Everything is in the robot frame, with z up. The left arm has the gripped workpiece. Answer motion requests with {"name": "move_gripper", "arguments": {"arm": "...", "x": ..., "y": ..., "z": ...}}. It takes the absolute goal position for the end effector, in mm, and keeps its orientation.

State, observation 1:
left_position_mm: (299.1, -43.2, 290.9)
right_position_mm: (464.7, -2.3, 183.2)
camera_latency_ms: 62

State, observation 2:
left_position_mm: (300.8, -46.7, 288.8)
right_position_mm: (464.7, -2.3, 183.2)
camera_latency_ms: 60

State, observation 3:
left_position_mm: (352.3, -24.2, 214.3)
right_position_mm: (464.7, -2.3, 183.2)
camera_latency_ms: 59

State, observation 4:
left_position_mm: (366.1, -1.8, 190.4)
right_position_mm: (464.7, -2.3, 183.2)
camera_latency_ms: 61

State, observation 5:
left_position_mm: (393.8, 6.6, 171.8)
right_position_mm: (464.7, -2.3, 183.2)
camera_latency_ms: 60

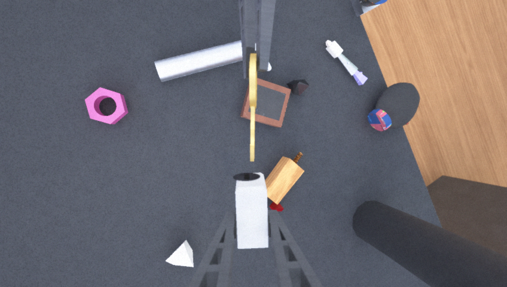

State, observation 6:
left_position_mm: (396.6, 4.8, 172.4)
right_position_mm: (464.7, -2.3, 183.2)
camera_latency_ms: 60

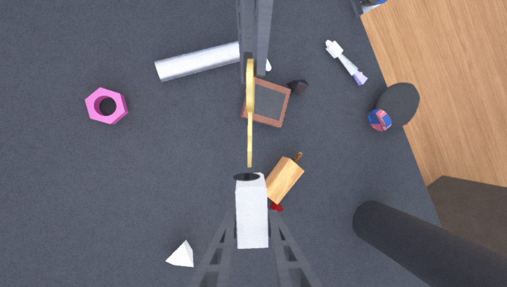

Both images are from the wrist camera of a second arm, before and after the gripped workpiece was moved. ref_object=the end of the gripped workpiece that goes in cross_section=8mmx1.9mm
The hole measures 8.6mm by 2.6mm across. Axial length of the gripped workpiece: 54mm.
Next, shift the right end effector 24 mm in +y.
{"name": "move_gripper", "arguments": {"arm": "right", "x": 464.7, "y": 21.7, "z": 183.2}}
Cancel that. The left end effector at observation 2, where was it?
(300.8, -46.7, 288.8)
